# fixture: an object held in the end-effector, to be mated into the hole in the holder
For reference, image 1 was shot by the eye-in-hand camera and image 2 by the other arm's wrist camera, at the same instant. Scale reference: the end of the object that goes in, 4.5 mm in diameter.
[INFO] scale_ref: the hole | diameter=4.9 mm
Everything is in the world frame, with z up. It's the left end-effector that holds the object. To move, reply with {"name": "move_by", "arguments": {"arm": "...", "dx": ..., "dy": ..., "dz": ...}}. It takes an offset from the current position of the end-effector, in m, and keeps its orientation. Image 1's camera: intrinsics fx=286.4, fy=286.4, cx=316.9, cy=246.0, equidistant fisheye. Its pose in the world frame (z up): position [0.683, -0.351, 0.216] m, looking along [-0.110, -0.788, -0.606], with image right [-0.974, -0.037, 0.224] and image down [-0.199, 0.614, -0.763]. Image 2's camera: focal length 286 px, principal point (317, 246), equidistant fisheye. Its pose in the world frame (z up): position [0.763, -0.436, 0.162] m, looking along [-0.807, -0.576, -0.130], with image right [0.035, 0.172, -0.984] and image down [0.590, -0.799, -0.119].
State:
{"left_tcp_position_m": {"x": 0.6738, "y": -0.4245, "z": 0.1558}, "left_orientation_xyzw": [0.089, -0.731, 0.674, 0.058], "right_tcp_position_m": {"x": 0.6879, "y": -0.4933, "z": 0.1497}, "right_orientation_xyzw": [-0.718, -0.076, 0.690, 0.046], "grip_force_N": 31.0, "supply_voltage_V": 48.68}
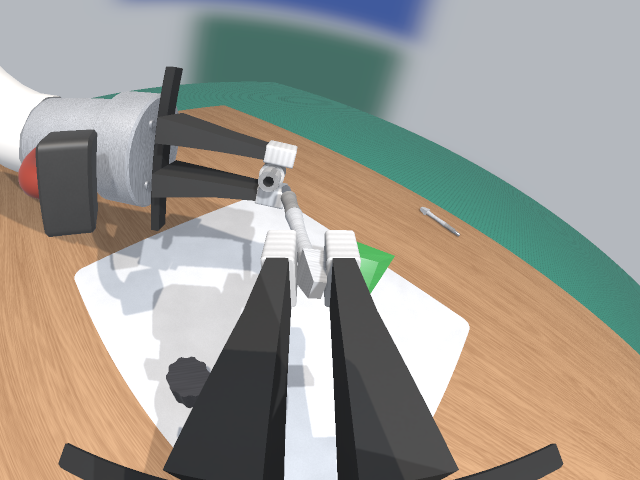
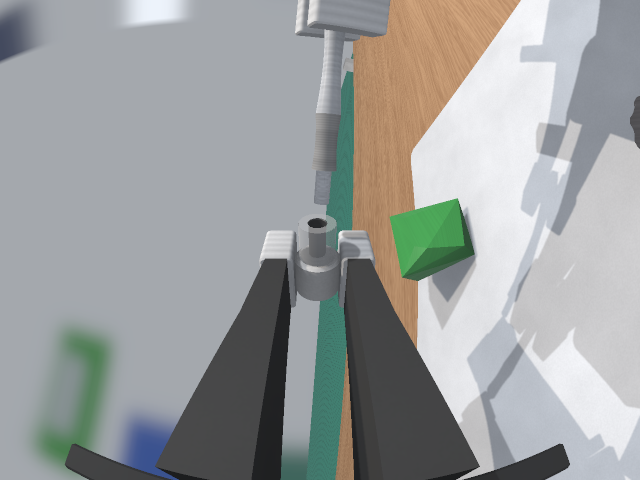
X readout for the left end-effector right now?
0.6738
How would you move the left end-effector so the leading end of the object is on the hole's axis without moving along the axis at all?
{"name": "move_by", "arguments": {"arm": "left", "dx": 0.0091, "dy": -0.0001, "dz": 0.0015}}
